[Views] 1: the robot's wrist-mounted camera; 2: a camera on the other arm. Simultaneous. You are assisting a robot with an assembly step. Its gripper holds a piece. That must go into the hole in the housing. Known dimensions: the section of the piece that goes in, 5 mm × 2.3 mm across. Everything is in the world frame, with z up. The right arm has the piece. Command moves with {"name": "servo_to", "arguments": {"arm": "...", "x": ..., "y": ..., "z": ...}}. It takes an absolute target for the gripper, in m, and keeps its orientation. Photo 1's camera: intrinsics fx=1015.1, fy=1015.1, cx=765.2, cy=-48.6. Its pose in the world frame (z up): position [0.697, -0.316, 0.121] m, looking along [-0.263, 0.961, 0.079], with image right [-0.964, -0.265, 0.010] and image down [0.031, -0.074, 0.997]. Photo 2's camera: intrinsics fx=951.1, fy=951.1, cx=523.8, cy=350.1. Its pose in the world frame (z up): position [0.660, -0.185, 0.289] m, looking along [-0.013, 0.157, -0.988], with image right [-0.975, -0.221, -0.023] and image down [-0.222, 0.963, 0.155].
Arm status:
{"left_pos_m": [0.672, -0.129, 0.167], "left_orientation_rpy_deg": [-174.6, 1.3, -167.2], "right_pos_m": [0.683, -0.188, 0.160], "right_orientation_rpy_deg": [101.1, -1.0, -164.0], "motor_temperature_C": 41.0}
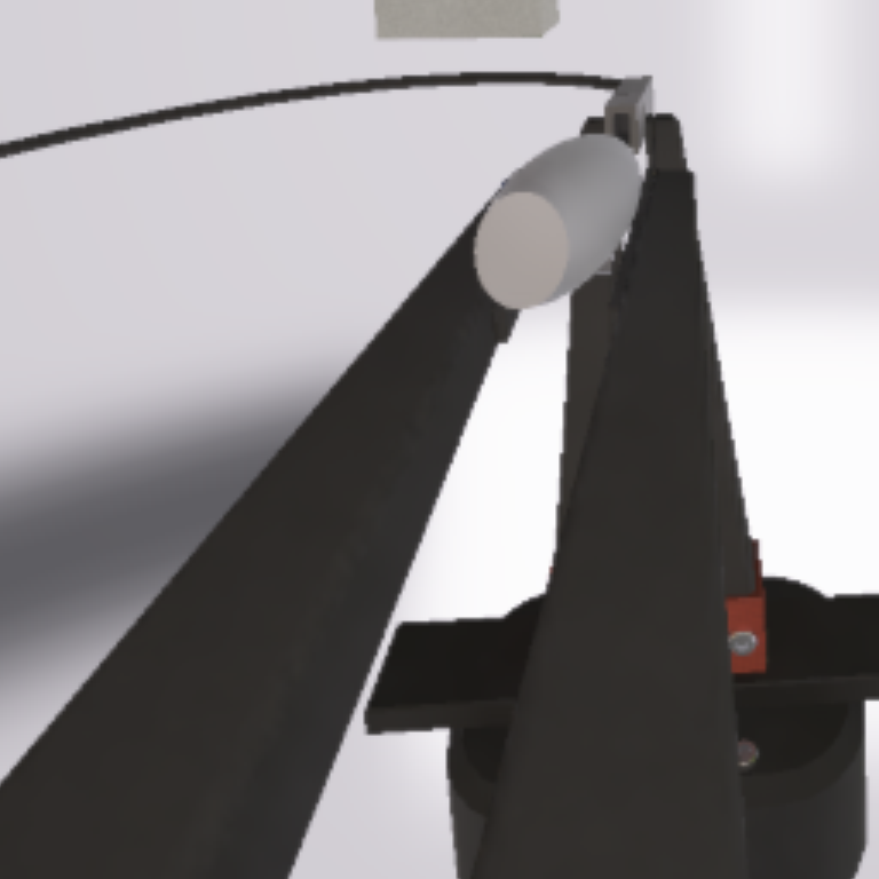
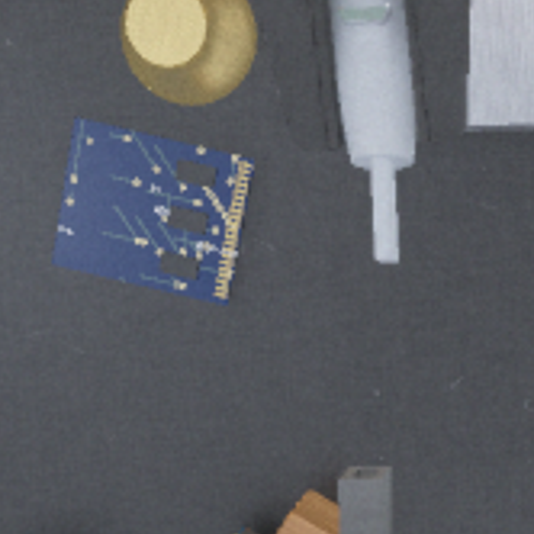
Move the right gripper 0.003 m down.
{"name": "servo_to", "arguments": {"arm": "right", "x": 0.683, "y": -0.188, "z": 0.157}}
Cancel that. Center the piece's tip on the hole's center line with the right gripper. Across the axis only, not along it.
{"name": "servo_to", "arguments": {"arm": "right", "x": 0.686, "y": -0.187, "z": 0.160}}
